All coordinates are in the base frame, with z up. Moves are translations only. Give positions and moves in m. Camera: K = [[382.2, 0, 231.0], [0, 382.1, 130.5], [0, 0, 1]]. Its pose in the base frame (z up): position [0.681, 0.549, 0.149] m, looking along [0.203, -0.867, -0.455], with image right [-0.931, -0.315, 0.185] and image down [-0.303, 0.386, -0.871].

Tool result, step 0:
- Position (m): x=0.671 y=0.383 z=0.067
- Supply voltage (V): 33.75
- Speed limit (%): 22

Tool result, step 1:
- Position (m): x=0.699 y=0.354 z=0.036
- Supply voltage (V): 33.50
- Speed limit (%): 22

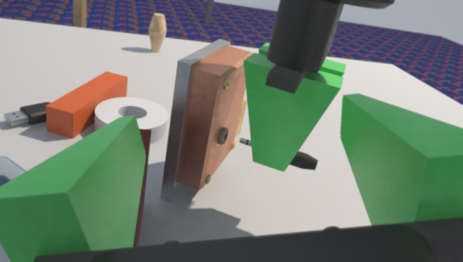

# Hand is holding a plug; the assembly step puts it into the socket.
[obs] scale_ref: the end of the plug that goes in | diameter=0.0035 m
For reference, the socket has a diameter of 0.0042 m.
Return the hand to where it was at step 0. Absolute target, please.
x=0.671 y=0.383 z=0.067
